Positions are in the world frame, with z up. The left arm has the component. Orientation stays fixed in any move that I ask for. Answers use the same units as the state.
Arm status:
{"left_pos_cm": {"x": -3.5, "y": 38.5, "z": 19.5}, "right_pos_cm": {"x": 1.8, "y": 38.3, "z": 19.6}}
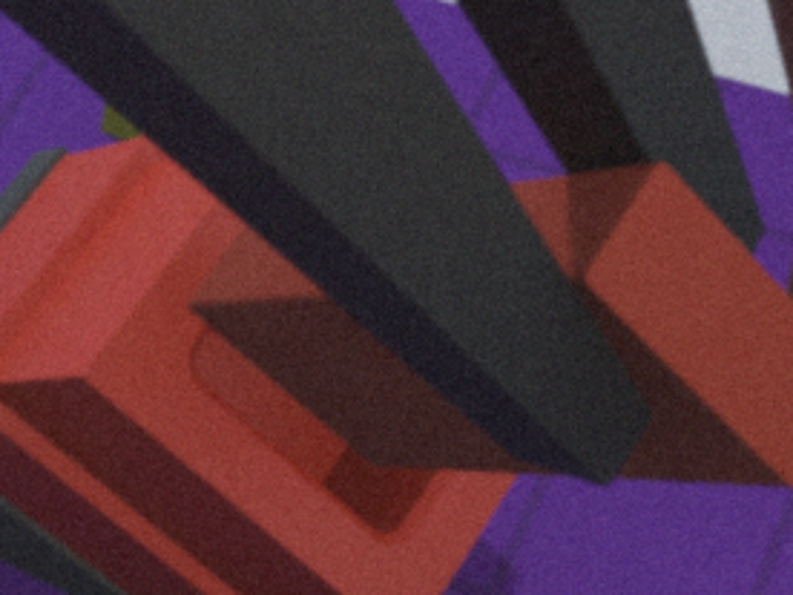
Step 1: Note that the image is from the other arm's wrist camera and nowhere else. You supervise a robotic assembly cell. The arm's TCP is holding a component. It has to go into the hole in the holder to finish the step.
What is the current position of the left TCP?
{"x": -3.5, "y": 38.5, "z": 19.5}
